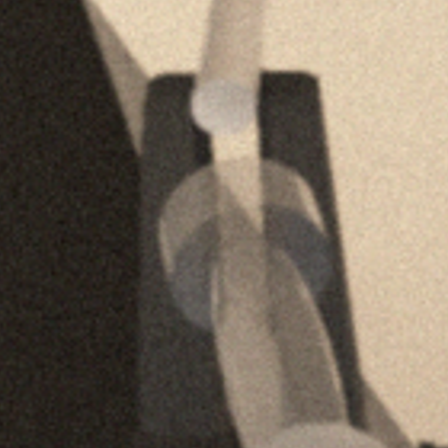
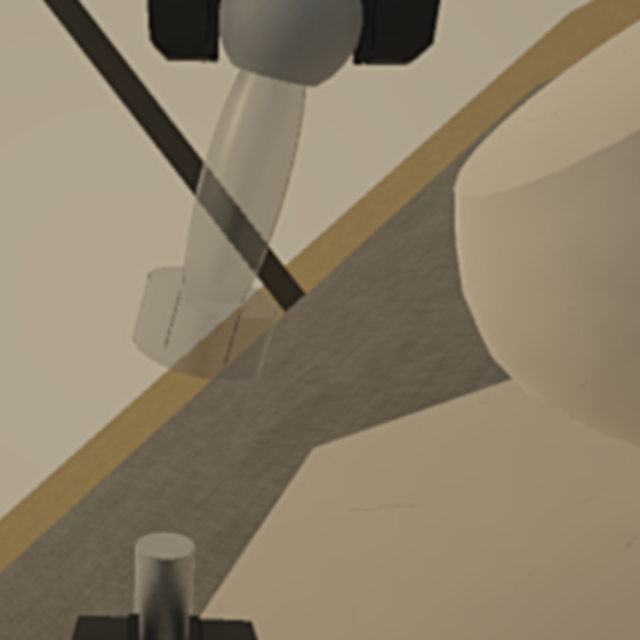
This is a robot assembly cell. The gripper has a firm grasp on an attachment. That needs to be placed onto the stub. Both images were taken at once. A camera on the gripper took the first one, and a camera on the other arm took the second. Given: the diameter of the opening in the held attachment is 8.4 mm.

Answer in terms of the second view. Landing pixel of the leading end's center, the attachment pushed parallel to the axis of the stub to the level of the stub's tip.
(189, 546)

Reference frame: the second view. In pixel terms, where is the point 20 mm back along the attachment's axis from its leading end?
(236, 209)

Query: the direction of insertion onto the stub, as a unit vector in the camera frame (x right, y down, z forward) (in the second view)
[-0.02, 0.98, 0.20]

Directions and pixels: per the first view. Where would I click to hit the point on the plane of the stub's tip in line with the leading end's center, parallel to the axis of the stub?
(249, 107)

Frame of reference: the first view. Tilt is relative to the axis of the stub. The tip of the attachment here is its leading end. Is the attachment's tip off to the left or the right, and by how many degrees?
The left, 14°

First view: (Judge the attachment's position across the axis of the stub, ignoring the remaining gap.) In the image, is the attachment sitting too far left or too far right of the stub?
Right

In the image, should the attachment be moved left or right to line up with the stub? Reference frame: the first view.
Left

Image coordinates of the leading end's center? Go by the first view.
(237, 221)

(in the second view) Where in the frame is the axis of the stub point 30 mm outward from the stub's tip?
(171, 332)

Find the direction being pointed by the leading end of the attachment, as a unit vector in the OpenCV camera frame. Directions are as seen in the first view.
[-0.21, -0.48, 0.85]

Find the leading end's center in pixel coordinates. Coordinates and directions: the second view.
(195, 353)

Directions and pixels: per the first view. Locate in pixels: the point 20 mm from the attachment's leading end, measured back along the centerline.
(271, 342)

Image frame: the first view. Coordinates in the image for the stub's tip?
(224, 106)

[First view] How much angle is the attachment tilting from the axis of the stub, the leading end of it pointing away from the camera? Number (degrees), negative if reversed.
-5

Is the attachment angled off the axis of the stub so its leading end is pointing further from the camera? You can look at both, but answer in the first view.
No

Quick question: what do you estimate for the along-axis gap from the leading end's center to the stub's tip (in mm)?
27.3

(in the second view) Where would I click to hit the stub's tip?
(165, 545)

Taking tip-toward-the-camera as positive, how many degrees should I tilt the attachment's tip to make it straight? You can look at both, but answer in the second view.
6 degrees

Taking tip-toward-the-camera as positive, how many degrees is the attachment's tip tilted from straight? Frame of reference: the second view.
-6 degrees
